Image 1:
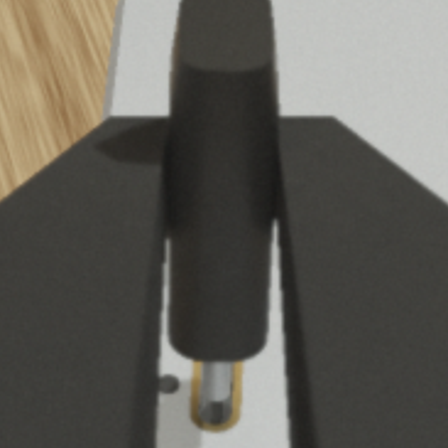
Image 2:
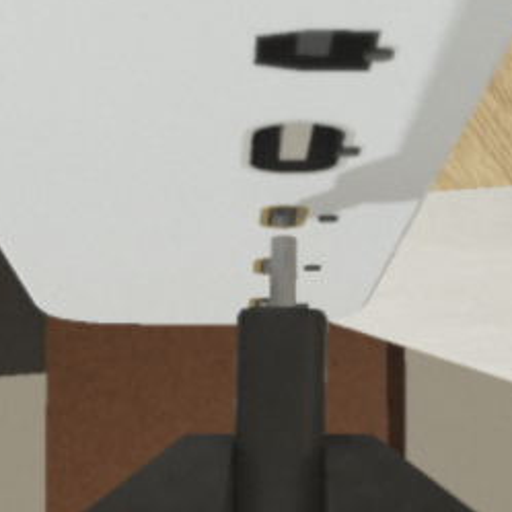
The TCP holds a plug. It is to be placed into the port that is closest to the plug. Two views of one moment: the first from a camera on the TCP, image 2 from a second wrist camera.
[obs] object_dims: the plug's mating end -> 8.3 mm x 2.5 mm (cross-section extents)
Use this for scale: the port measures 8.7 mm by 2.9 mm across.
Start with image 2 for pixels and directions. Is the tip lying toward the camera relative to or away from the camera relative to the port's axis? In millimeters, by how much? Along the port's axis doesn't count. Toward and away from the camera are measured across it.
0 mm
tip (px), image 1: (215, 367)
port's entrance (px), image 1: (216, 387)
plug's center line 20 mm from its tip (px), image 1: (220, 196)
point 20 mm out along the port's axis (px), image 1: (215, 223)
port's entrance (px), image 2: (283, 216)
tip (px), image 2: (283, 242)
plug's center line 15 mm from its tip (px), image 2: (280, 399)
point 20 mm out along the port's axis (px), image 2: (283, 425)
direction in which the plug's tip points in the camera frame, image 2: [0.02, -1.00, 0.04]
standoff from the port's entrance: 2 mm
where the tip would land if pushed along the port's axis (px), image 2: (283, 216)
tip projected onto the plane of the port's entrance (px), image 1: (215, 386)
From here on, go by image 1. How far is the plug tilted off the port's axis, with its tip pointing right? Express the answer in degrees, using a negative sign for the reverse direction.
-1
